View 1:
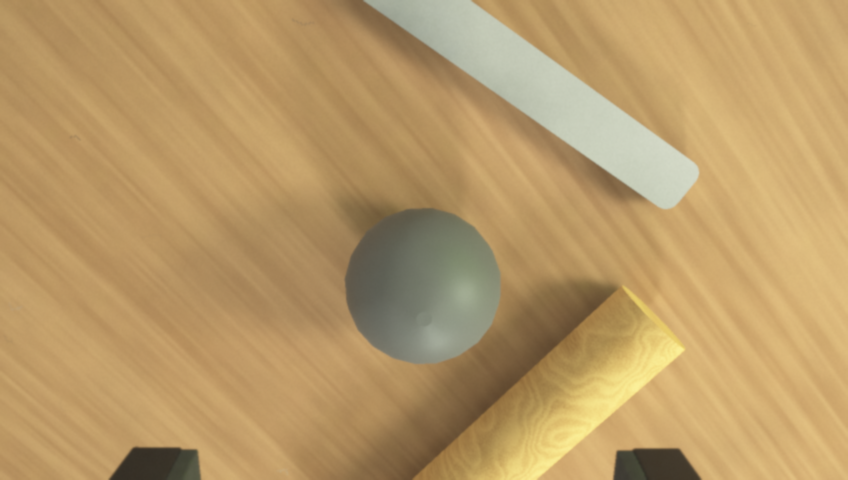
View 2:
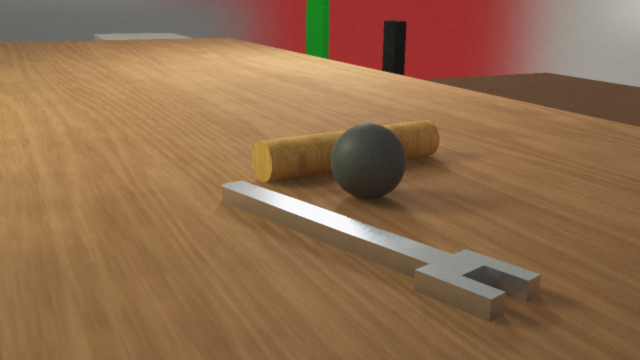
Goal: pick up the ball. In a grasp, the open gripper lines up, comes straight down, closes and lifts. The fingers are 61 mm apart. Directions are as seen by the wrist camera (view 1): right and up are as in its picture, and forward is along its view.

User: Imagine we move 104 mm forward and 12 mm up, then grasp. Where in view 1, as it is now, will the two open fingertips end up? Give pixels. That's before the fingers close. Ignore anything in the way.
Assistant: (313, 314) and (516, 316)

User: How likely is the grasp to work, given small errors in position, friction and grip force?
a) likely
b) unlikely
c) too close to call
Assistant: b

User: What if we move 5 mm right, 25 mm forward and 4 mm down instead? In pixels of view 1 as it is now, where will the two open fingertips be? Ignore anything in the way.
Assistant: (274, 447) and (601, 448)

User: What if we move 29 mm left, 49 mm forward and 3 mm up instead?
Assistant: (143, 384) and (420, 386)
